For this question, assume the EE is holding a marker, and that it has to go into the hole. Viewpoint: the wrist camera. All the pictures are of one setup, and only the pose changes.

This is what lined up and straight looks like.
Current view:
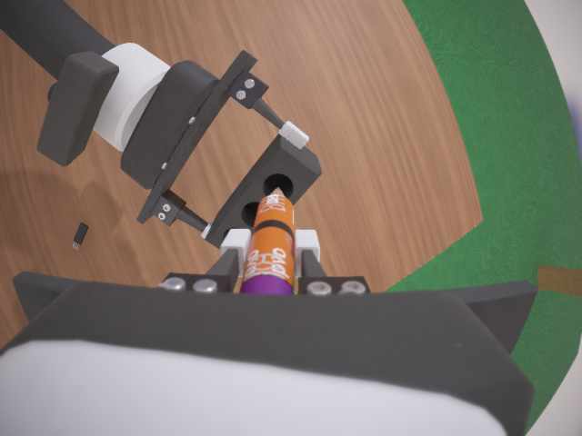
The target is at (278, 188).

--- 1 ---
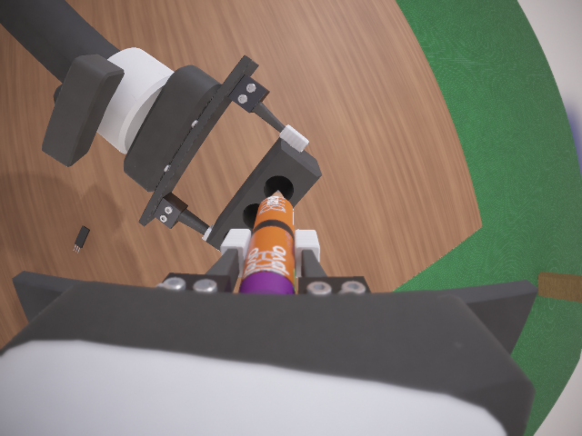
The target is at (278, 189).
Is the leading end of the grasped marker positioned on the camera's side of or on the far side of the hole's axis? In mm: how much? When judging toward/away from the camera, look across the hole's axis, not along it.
0.0 mm
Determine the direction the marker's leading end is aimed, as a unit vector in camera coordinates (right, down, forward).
[0.00, -0.43, 0.90]

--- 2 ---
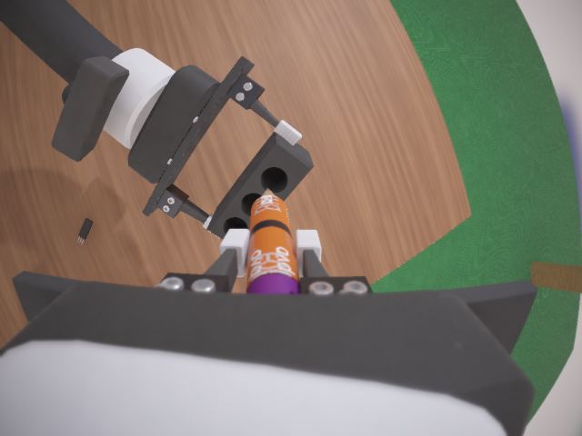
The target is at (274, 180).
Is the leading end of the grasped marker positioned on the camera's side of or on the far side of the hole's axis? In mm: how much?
Camera's side, 0.8 mm
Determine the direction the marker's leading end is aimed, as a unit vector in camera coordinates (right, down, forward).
[-0.09, -0.45, 0.89]

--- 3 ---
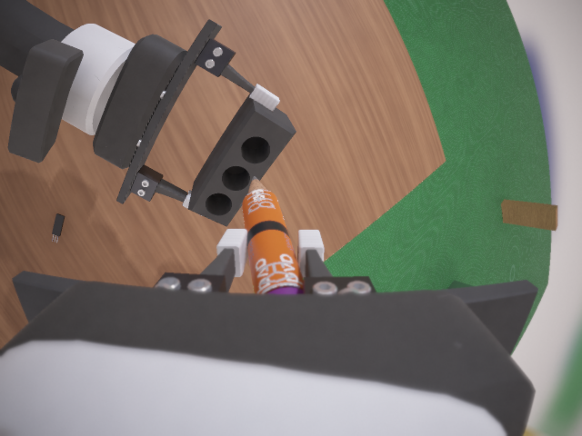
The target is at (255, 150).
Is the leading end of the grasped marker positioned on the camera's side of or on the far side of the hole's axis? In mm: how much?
Far side, 9.0 mm
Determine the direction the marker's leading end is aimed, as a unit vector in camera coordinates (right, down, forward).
[-0.20, -0.56, 0.80]

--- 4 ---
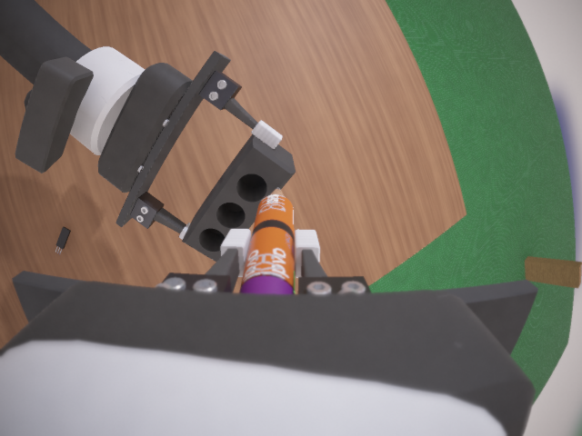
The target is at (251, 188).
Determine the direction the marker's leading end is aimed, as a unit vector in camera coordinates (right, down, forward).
[0.00, -0.46, 0.89]

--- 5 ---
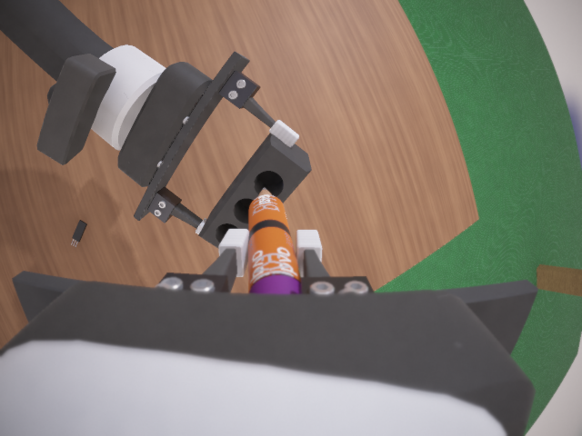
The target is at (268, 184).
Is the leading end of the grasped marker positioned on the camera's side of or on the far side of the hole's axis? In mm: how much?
Far side, 0.5 mm
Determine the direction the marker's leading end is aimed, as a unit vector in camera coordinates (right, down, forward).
[-0.12, -0.45, 0.88]

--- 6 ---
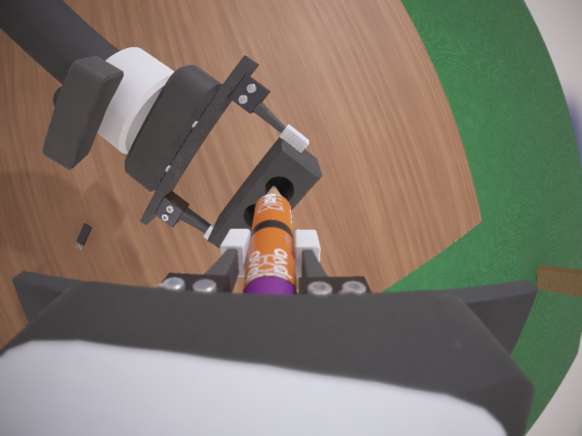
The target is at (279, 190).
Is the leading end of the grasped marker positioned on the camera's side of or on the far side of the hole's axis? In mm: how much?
Camera's side, 3.2 mm
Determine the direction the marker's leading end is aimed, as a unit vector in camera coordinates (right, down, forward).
[-0.04, -0.47, 0.88]

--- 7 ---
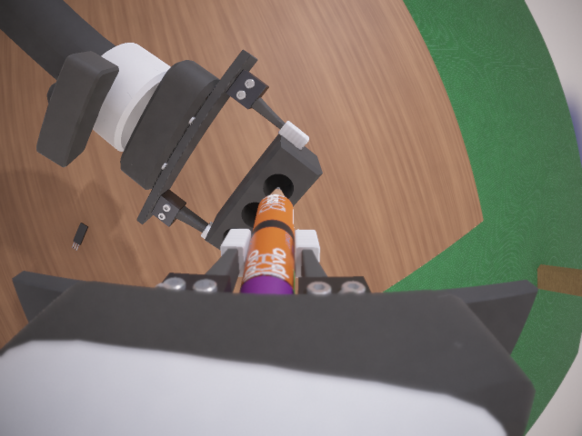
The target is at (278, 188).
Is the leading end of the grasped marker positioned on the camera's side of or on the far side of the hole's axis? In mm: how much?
0.0 mm
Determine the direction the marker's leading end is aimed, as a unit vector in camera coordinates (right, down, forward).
[0.00, -0.46, 0.89]
